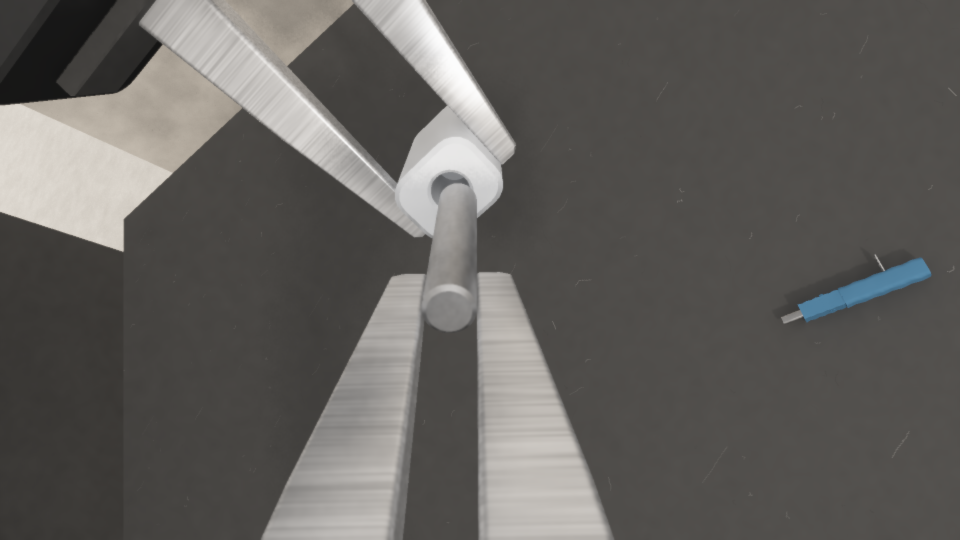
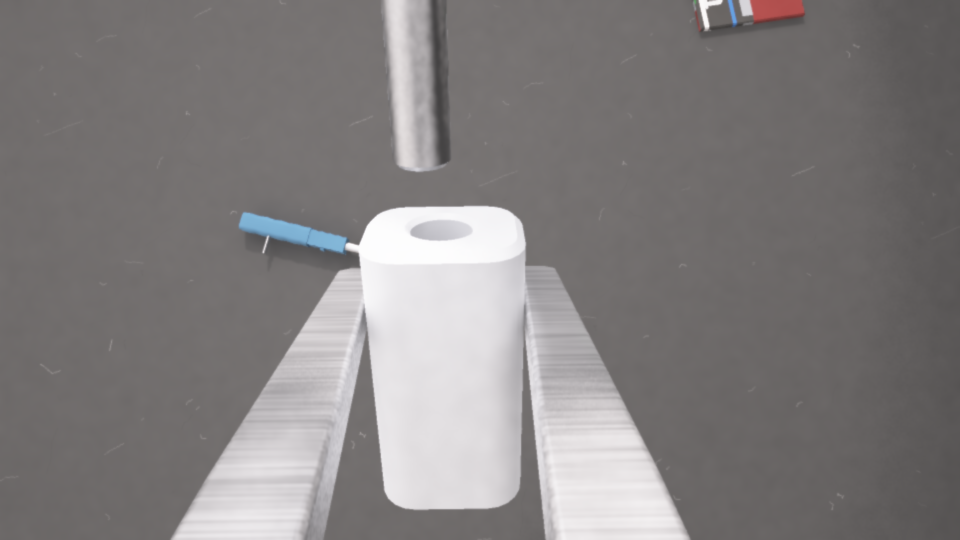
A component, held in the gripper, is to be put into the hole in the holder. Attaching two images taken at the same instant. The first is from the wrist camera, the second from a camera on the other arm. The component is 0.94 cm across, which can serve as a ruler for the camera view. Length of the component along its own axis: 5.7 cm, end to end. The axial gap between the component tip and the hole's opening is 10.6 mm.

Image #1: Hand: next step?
Shift the component 2 mm left and 2 mm away from the camera. Then guide it straight in.
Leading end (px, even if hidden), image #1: x=458, y=200
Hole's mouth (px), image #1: x=450, y=192
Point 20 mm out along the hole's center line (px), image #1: x=447, y=218
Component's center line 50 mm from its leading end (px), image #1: x=450, y=292
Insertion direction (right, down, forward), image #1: [0.00, -0.43, 0.90]
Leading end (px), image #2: x=422, y=164
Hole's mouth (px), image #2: x=441, y=226
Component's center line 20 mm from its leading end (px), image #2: x=415, y=32
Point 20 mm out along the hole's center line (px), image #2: x=436, y=105
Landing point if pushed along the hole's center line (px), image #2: x=425, y=225
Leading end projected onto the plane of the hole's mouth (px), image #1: x=459, y=187
